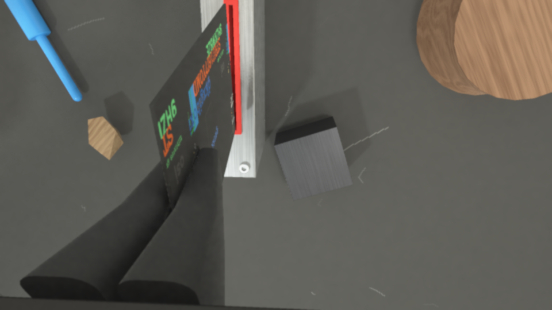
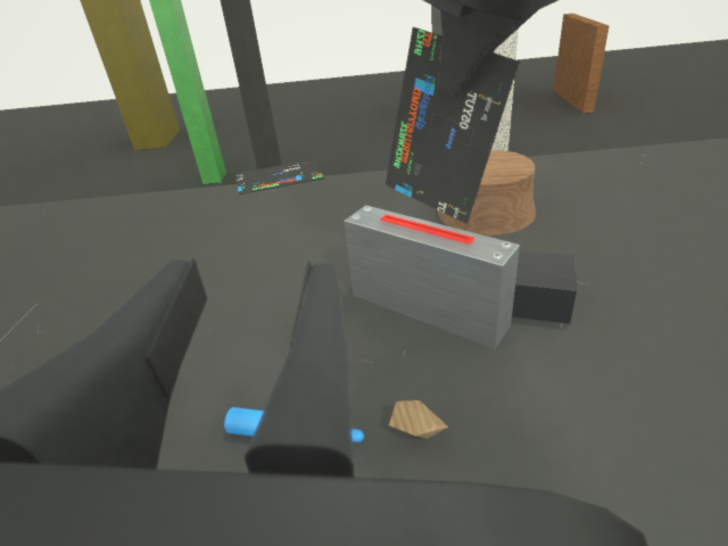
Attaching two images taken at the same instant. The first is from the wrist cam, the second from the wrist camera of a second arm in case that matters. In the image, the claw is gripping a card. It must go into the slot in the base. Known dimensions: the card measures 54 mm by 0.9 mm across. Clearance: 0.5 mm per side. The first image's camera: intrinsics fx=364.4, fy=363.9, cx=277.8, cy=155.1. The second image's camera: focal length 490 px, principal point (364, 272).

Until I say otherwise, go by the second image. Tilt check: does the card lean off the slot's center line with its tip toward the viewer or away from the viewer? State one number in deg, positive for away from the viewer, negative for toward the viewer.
+6
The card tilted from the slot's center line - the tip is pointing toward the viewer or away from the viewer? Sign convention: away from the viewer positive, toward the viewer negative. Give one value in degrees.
+6
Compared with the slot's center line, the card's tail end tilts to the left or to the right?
right
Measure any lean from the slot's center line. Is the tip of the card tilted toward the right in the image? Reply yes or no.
no
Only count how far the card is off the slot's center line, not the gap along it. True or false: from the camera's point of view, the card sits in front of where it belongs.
False
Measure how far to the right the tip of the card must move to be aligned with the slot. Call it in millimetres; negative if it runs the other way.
+0.1
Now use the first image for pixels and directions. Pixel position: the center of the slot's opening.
(232, 71)
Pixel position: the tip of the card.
(230, 73)
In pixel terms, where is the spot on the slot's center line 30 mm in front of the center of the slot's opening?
(219, 81)
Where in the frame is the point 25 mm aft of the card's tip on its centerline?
(220, 99)
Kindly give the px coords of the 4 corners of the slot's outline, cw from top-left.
(228, 5), (232, 5), (236, 129), (232, 129)
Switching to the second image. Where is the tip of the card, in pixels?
(424, 203)
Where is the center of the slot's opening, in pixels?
(425, 227)
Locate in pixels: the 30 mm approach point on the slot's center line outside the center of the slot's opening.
(424, 178)
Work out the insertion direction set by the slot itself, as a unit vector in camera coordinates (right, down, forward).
[0.08, 0.82, 0.57]
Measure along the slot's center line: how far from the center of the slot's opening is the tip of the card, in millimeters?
14.2 mm
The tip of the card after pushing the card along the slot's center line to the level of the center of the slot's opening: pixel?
(425, 225)
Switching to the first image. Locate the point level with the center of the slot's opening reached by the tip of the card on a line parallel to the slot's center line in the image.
(235, 69)
